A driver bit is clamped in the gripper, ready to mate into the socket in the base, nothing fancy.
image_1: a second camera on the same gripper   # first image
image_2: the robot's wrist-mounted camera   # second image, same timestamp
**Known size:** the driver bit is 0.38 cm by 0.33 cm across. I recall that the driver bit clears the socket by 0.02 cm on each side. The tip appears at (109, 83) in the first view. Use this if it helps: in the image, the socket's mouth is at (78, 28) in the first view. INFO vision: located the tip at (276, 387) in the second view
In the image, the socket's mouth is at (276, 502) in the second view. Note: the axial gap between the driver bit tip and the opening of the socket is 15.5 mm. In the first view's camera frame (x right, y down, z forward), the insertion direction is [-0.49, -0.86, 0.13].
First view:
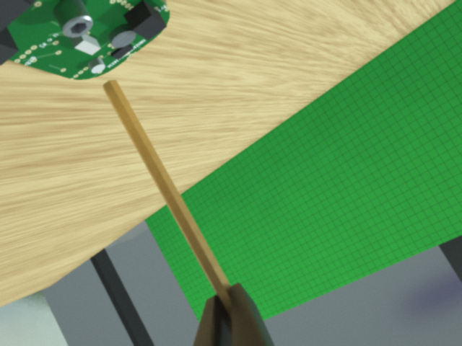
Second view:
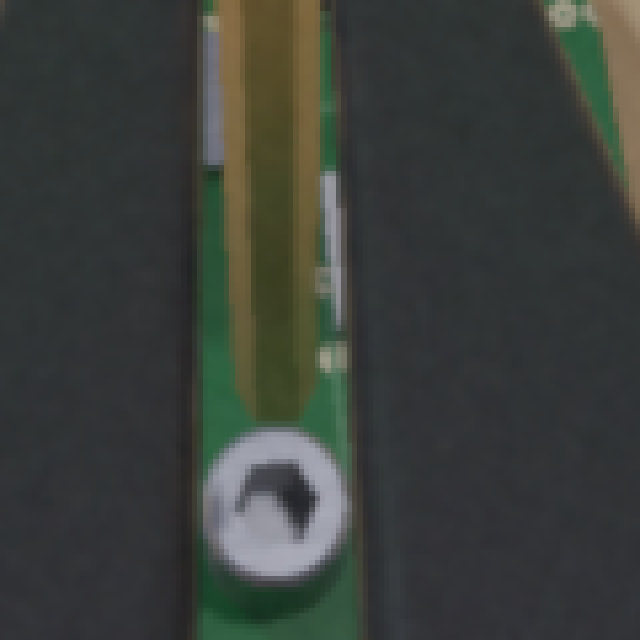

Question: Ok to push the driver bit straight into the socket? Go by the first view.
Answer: No. Roll the driver bit 5° anticlockwise, as seen from its back end. Then push it straight in.
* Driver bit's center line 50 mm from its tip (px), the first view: (214, 273)
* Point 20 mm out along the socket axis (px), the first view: (117, 99)
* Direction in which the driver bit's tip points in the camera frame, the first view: [-0.49, -0.86, 0.11]
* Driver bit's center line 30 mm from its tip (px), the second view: (270, 115)
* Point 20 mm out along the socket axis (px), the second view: (274, 365)
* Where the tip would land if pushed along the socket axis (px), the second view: (277, 491)
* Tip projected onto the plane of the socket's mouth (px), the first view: (79, 29)

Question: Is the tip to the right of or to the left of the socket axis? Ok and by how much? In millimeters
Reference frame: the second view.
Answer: Right, 0.1 mm

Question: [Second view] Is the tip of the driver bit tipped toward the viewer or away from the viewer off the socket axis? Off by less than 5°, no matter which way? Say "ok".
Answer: ok
